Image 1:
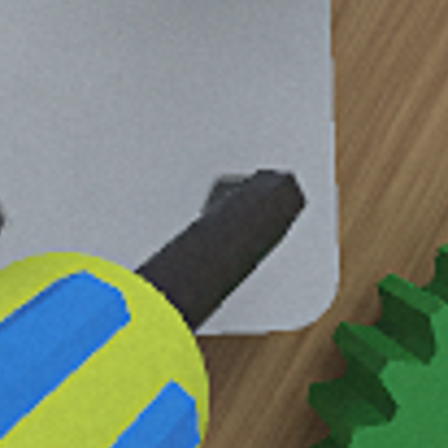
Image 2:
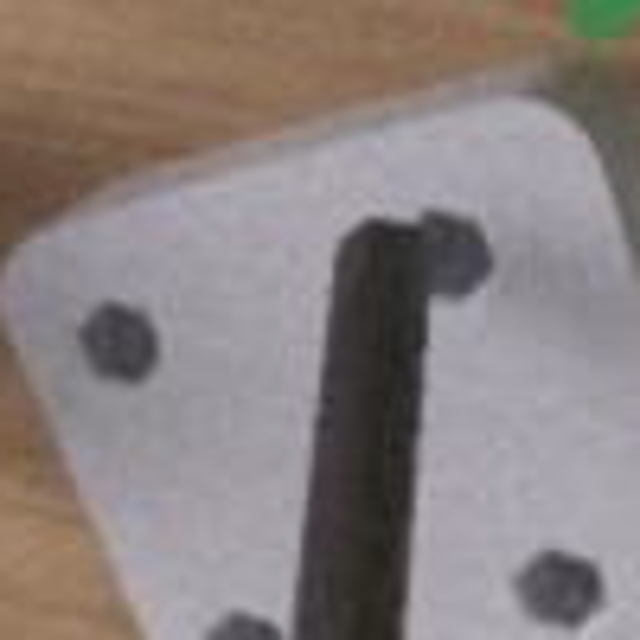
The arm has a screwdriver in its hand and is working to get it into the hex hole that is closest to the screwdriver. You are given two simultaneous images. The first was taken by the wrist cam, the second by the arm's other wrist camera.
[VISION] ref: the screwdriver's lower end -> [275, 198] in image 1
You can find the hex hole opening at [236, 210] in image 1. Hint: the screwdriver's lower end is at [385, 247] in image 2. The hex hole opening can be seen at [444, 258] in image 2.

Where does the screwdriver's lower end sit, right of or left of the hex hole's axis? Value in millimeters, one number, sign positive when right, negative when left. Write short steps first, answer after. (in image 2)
Tip at [385, 247], hex hole at [444, 258]
Gap along the axis ≈ 6.0 mm
Pushed straight in, it lands at [407, 226]
Its miss has a component of 37.2 px left
Scale that way ≈ 11.86 px/mm
Offset = 37.2 / 11.86 = 3.1 mm
So: -3.1

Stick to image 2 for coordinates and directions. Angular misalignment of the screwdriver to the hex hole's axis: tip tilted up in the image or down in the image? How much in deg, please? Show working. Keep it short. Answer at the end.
Tip at [385, 247]
30 mm back along its center line: [360, 506]
If it were straight, that would be at [251, 374]
The difference has a component of 138.6 px down in the image
At about 12.74 px/mm, that's 138.6 / 12.74 = 10.9 mm
Its rear end leans asin(10.9 / 30) = 21° that way, so its tip points up in the image
So: Up, 21 degrees

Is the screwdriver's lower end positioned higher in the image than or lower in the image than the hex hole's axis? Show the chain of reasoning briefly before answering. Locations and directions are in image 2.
Tip at [385, 247], hex hole at [444, 258]
Gap along the axis ≈ 6.0 mm
Pushed straight in, it lands at [407, 226]
Its miss has a component of 29.2 px up in the image
Scale that way ≈ 11.08 px/mm
Offset = 29.2 / 11.08 = 2.6 mm
So: Higher

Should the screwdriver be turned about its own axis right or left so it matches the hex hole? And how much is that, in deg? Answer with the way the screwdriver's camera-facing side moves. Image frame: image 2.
Left, 4 degrees

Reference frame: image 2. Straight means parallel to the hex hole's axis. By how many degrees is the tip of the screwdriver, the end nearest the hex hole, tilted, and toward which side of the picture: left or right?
13° to the left

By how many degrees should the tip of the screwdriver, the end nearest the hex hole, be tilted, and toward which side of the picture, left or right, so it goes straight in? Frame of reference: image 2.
13° to the right
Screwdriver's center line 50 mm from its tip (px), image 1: [149, 315]
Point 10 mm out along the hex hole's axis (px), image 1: [252, 221]
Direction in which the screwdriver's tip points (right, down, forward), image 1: [0.43, -0.16, 0.89]
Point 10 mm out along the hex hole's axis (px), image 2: [408, 295]
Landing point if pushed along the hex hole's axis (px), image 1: [265, 192]

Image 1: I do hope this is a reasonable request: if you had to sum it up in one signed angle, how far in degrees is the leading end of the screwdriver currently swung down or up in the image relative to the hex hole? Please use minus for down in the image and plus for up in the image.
+6°

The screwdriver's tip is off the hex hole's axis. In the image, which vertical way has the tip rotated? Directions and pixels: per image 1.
Up
